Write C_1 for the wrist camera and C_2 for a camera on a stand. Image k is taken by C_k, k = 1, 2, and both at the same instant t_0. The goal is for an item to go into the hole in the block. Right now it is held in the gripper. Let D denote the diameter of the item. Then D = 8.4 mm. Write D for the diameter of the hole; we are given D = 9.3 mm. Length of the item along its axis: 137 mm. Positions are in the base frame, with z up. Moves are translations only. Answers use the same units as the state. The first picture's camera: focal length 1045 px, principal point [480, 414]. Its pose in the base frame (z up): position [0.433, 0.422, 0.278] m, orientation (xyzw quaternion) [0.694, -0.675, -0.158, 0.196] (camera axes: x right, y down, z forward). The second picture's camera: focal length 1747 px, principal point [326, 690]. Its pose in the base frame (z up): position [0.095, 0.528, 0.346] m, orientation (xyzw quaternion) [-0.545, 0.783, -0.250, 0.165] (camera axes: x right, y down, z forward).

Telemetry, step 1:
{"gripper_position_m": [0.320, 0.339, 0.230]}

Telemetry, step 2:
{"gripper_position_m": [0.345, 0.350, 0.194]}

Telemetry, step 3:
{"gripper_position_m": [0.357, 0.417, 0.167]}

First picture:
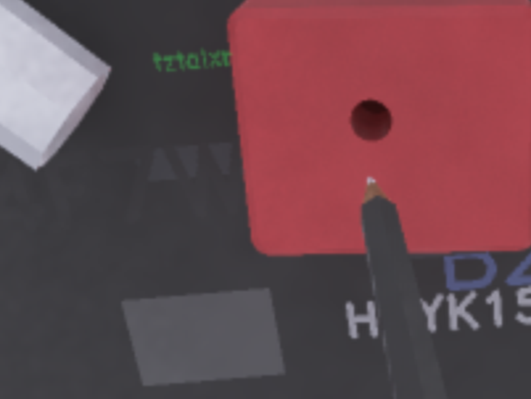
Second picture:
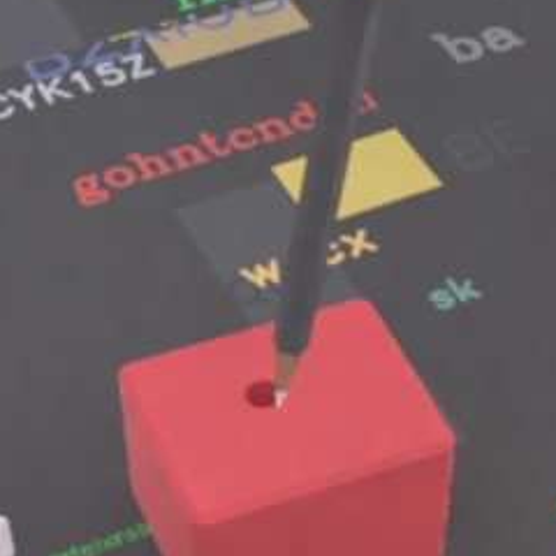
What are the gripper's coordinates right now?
[0.357, 0.417, 0.167]
